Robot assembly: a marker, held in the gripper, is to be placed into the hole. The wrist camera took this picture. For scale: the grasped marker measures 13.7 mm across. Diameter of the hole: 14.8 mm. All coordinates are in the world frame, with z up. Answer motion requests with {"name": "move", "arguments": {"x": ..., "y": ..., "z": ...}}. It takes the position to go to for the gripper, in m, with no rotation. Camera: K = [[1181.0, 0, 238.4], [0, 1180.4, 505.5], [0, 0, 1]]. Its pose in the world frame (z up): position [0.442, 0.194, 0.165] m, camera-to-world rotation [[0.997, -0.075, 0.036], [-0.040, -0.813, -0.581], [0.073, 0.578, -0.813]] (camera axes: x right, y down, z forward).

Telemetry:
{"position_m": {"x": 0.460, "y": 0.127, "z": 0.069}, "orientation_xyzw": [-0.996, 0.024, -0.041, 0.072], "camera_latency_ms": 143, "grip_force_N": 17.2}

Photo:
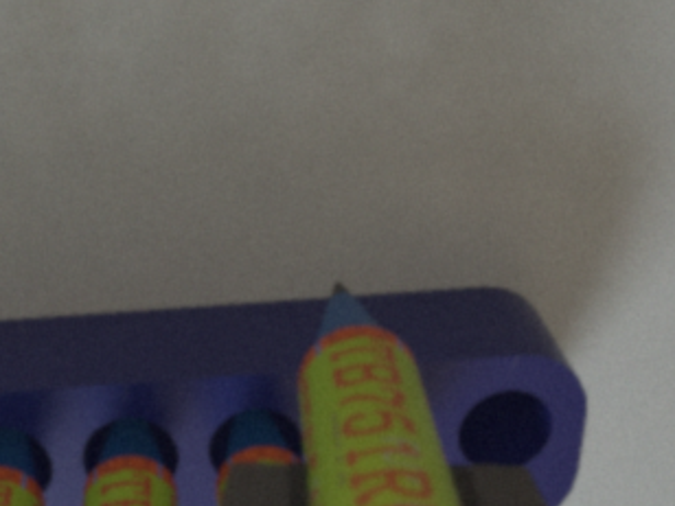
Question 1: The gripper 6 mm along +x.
{"name": "move", "arguments": {"x": 0.466, "y": 0.127, "z": 0.069}}
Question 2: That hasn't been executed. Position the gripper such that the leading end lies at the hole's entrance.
{"name": "move", "arguments": {"x": 0.486, "y": 0.100, "z": 0.068}}
